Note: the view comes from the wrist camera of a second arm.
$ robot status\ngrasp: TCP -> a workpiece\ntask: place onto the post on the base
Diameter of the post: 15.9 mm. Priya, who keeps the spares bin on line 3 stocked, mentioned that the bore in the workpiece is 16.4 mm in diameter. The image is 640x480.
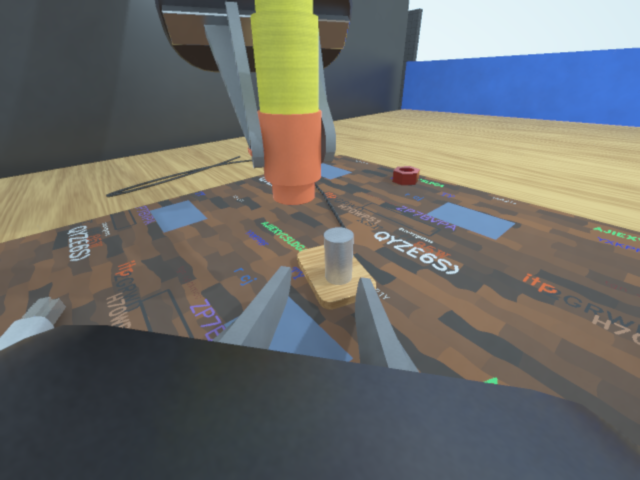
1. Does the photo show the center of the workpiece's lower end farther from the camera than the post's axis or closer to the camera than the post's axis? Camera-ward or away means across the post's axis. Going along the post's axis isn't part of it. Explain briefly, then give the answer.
Lower end at [294, 196], post at [338, 234]
Gap along the axis ≈ 21.3 mm
Pushed straight on, it lands at [297, 233]
Its miss has a component of 3.4 px farther from the camera
Scale that way ≈ 0.94 px/mm
Offset = 3.4 / 0.94 = 3.6 mm
So: farther

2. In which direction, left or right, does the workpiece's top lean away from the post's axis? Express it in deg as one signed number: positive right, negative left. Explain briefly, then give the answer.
Lower end at [294, 196]
50 mm back along its center line: [288, 82]
If it were straight, that would be at [283, 82]
The difference has a component of 4.6 px right
At about 2.46 px/mm, that's 4.6 / 2.46 = 1.9 mm
Its top leans asin(1.9 / 50) = 2° that way, so its lower end points left
So: 2
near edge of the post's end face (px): [340, 242]
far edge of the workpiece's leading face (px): [295, 189]
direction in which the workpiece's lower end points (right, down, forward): [0.00, 0.85, 0.52]
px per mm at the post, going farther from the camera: 1.0
